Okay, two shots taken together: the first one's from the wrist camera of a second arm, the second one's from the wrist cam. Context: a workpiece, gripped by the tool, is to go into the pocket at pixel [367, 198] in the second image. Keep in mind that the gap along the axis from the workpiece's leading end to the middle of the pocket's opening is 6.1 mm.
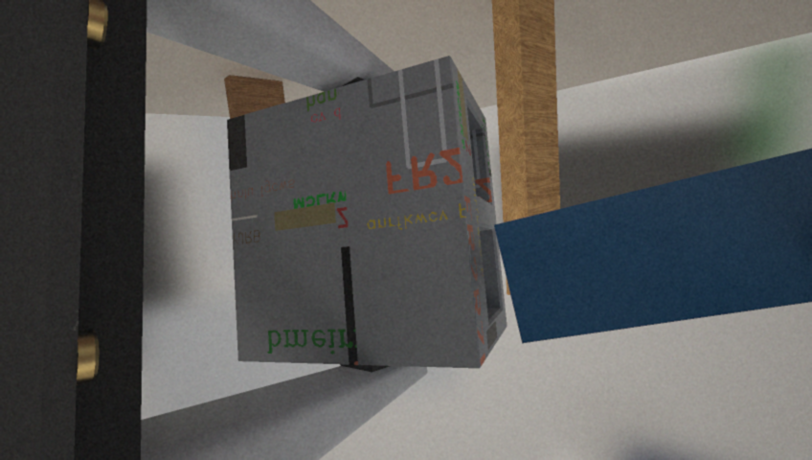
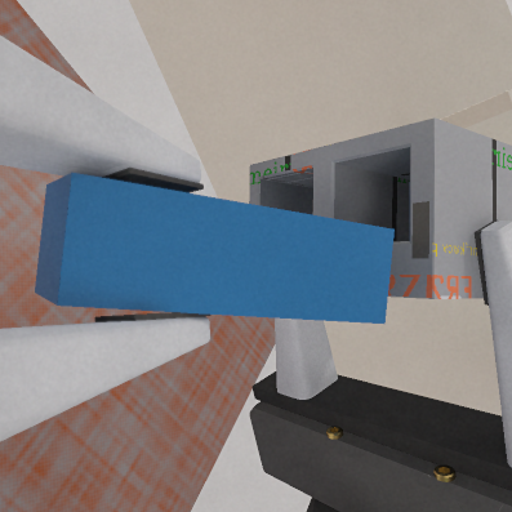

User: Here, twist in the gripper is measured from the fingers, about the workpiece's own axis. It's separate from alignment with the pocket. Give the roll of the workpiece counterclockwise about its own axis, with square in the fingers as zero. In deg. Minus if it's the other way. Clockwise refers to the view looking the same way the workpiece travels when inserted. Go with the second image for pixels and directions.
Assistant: -9

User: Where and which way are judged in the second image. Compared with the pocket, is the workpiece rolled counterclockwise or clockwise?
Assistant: Clockwise

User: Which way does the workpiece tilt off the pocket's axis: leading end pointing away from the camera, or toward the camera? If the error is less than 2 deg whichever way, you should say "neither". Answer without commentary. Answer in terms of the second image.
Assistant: Toward

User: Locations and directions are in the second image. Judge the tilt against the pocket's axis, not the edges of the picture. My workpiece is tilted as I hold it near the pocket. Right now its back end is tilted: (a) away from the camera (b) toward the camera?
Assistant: a

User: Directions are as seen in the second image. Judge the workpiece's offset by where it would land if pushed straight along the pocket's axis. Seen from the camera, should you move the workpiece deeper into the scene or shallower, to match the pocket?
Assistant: Deeper

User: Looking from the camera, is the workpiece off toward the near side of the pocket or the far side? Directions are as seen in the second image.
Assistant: Near side

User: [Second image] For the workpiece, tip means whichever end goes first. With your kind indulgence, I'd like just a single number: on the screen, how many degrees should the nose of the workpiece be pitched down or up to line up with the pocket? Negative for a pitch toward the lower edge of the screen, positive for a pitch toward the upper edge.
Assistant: +2°

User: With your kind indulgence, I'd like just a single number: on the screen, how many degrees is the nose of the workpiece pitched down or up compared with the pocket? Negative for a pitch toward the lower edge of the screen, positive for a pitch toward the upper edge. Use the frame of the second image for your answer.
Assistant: -2°

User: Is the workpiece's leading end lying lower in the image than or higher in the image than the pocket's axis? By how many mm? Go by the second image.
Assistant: 16.7 mm lower

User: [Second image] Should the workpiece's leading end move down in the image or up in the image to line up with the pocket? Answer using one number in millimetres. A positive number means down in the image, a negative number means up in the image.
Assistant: -16.7
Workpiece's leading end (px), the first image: (511, 281)
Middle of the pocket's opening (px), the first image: (492, 270)
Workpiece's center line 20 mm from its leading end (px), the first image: (632, 258)
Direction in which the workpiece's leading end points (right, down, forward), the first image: [-0.93, 0.24, 0.30]
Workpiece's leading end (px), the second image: (355, 273)
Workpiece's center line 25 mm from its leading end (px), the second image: (259, 262)
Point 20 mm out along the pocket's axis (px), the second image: (306, 188)
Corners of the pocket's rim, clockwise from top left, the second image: (333, 162), (408, 146), (407, 240), (332, 244)
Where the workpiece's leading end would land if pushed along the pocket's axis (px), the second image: (372, 274)
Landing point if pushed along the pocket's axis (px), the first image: (478, 283)

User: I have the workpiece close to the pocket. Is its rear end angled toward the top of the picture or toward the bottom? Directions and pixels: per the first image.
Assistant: Top

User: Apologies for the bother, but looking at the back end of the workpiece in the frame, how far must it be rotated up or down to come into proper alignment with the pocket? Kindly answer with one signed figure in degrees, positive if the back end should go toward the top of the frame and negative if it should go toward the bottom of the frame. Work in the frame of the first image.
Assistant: -8°

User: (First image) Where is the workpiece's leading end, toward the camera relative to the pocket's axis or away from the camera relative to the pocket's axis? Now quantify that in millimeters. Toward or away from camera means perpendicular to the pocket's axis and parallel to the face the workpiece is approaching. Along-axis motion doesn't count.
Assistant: 16.9 mm toward

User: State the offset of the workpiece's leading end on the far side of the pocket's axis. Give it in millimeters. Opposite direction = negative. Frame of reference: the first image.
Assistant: -16.9
